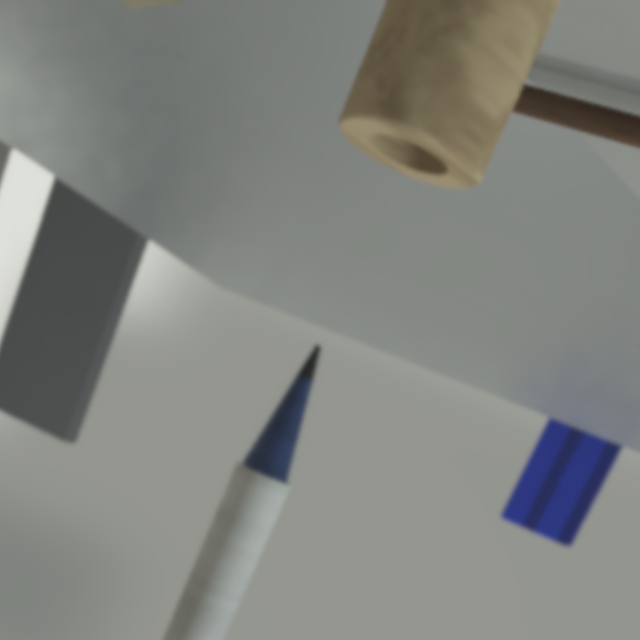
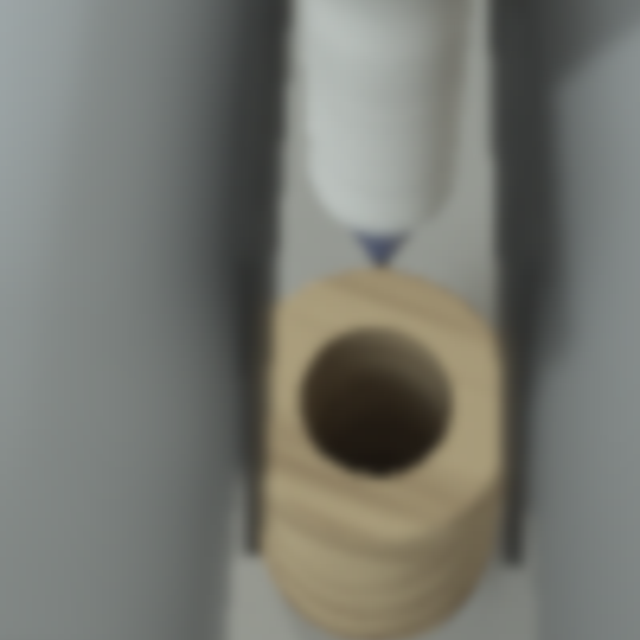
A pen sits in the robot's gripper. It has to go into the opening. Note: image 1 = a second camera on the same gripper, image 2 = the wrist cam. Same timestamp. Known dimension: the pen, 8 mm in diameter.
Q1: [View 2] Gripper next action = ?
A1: Move the pen 2.4 mm toward the bottom of the picture. Then slide it straight in.
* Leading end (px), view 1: (318, 345)
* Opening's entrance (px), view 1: (408, 154)
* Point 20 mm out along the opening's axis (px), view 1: (340, 316)
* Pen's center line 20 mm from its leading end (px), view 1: (257, 488)
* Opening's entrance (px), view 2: (375, 401)
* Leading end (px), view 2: (381, 263)
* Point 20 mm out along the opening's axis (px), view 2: (376, 321)
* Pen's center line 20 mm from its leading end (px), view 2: (383, 151)
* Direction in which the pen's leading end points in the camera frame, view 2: [0.10, 0.42, 0.90]
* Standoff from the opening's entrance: 24.1 mm
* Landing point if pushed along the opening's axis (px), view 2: (379, 366)
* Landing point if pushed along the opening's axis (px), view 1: (398, 156)
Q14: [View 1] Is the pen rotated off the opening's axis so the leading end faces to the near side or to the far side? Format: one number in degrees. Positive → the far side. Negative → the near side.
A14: -1
